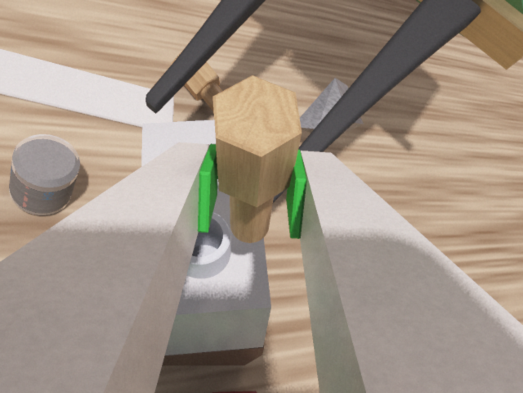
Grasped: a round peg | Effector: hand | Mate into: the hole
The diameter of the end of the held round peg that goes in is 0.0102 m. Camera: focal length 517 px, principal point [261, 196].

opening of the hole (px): [200, 235]
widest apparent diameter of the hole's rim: 46 px
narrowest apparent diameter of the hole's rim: 41 px
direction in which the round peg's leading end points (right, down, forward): [-0.04, 0.44, 0.90]
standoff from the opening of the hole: 10.4 mm
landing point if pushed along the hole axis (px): [248, 241]
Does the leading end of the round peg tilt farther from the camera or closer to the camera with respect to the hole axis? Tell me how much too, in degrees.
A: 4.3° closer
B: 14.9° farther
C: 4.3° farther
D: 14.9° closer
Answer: C
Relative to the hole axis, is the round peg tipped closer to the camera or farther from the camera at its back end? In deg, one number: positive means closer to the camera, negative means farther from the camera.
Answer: +4.3
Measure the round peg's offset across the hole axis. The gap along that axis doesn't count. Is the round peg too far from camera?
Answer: No
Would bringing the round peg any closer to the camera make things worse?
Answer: Yes
